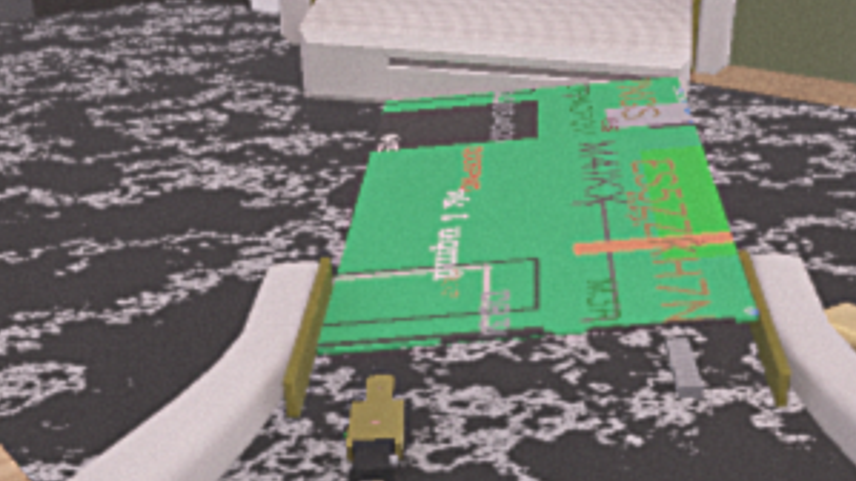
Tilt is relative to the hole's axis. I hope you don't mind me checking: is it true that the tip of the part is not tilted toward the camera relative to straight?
Yes
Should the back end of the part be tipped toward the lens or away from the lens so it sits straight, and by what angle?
Away from the lens, 8°
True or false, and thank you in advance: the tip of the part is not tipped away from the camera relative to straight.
False
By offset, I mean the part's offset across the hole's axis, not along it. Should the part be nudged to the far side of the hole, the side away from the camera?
Yes
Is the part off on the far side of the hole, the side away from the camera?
No
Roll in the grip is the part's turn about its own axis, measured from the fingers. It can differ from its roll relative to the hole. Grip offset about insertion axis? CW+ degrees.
-4°
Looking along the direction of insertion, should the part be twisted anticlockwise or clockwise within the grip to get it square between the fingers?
clockwise
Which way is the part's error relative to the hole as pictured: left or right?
Right
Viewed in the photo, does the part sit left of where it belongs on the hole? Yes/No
No
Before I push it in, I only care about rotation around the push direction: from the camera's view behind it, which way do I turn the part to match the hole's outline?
Clockwise
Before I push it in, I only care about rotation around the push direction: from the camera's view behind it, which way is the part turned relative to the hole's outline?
Counterclockwise
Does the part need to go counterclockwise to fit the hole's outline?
No
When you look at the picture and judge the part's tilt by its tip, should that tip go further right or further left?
The tip should go further right.
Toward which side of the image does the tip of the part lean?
Left
